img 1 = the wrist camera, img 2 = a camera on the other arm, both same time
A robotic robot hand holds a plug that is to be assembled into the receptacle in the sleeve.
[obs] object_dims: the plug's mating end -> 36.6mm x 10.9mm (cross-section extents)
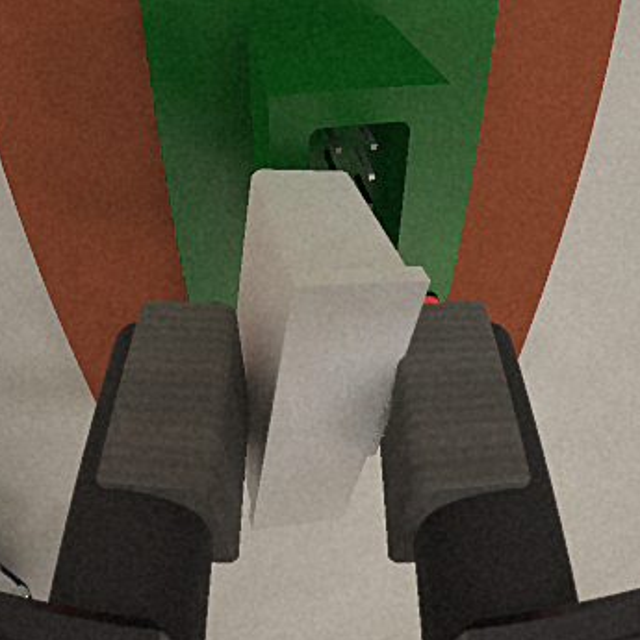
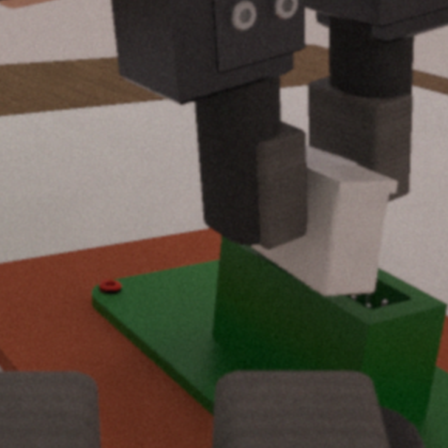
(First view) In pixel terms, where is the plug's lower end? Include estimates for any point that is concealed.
[280, 301]

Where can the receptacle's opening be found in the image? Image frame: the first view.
[354, 254]

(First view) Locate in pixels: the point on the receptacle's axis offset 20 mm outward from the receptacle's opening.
[400, 376]

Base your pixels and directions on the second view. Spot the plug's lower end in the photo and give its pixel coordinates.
[297, 261]

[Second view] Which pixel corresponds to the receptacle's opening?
[326, 266]

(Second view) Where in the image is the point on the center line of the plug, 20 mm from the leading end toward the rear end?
[310, 159]

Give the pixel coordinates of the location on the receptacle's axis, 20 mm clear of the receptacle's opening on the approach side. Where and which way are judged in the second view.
[339, 173]

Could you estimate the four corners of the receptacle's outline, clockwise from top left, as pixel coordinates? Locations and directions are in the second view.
[248, 238], [290, 231], [414, 299], [369, 310]

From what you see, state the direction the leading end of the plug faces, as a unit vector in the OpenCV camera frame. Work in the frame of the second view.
[-0.08, 0.96, 0.27]

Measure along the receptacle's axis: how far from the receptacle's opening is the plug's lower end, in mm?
4.1 mm

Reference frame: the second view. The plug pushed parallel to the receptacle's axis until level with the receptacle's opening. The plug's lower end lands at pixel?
[295, 280]

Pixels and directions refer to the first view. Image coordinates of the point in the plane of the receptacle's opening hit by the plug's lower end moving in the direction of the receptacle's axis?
[276, 279]

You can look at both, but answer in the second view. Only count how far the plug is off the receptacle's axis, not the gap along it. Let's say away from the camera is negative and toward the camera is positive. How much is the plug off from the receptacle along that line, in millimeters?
+8.9 mm

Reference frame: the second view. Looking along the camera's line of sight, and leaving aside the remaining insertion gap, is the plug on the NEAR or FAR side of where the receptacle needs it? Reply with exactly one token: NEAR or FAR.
NEAR

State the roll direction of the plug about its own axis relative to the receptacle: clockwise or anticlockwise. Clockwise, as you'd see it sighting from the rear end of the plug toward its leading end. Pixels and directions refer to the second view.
clockwise

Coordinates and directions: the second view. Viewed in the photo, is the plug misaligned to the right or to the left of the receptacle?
Left

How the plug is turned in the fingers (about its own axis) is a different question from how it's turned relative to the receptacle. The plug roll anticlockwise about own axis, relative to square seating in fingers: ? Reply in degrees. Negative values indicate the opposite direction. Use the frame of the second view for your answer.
-9

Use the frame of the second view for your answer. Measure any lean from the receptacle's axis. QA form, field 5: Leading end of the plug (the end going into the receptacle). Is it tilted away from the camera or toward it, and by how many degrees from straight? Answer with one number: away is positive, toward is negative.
-5°

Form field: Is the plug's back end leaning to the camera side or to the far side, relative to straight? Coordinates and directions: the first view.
The back end leans 3° to the camera side.

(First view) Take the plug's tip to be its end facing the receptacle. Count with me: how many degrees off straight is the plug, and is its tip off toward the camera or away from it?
3 degrees, away from the camera.
